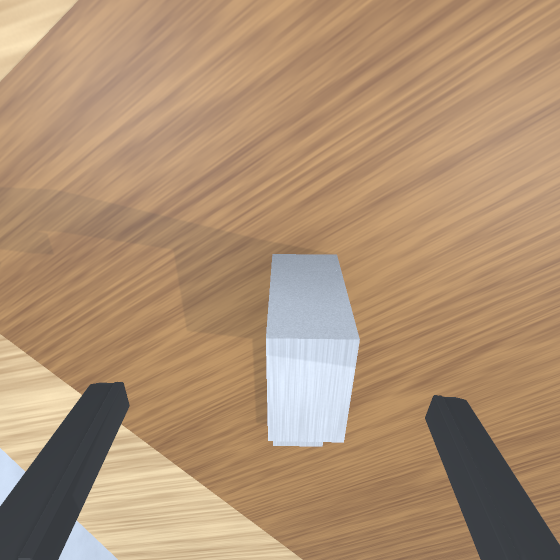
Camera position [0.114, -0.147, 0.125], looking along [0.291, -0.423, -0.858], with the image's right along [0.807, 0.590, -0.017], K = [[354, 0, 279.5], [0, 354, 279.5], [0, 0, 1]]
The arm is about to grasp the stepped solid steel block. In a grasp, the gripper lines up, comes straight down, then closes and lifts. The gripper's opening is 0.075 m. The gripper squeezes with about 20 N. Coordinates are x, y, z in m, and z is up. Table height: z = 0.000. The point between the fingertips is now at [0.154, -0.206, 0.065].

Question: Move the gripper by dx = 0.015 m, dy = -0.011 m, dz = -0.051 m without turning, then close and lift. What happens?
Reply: It's held firmly, and lifts cleanly.
